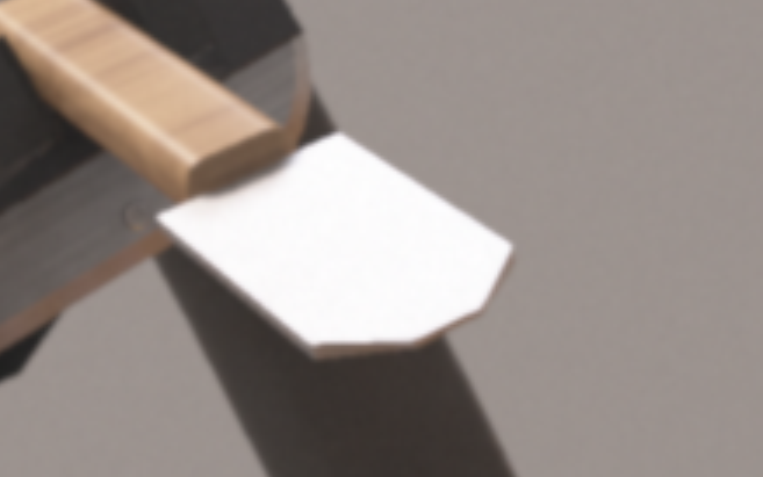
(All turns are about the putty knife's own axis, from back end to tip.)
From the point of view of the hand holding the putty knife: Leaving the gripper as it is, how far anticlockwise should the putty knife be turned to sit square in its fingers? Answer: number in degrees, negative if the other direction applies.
-6
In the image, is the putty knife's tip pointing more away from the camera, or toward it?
toward
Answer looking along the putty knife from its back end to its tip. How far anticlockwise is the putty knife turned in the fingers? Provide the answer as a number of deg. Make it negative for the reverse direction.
6
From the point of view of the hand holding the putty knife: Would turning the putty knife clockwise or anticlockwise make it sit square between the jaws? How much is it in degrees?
6 degrees clockwise
